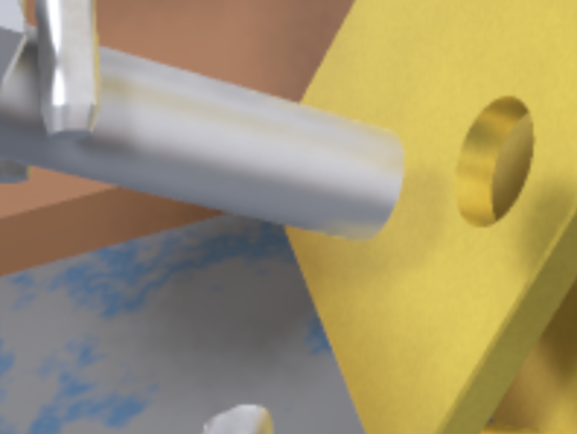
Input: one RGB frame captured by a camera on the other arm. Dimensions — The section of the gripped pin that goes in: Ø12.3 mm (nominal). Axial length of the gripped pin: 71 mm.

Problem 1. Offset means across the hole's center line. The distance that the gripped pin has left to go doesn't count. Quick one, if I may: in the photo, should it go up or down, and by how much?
Up, 5.9 mm
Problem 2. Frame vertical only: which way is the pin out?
Toward the bottom
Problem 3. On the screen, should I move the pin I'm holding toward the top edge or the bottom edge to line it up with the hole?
top
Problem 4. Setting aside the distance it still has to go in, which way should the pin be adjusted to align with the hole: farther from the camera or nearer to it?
Nearer
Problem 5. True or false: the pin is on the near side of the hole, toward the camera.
False
